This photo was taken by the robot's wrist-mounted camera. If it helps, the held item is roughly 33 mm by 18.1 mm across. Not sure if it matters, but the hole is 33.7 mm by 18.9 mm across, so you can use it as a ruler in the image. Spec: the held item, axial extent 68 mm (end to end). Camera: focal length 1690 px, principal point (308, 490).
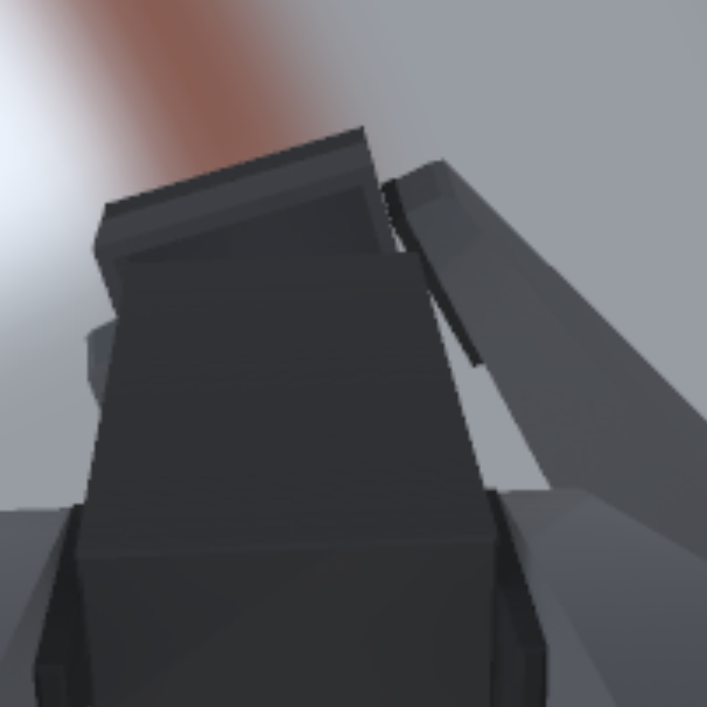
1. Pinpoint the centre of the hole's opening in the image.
(258, 289)

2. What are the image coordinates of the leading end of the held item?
(275, 330)

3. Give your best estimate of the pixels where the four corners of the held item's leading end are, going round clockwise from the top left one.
(127, 261), (417, 250), (417, 396), (139, 407)

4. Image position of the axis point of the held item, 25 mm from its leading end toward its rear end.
(280, 420)

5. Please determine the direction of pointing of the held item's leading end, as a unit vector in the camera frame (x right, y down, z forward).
[-0.04, -0.45, 0.89]

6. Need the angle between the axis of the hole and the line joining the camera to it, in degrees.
17

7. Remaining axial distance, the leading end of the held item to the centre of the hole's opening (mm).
27.0 mm

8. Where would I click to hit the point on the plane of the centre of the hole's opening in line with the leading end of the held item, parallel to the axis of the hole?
(273, 263)

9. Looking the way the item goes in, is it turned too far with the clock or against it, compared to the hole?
With it

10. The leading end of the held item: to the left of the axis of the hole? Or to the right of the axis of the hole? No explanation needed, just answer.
right

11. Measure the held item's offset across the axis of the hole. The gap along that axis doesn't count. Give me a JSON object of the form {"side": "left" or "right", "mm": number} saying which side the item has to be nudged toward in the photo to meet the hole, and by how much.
{"side": "left", "mm": 2.1}

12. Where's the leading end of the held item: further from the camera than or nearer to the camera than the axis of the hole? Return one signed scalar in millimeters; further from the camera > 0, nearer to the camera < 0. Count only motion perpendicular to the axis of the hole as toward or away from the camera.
-3.5

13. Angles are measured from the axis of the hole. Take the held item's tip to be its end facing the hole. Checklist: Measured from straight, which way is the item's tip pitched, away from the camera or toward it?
The tip is pitched 3° toward the camera.

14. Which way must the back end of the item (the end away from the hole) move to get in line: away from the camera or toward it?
Toward it
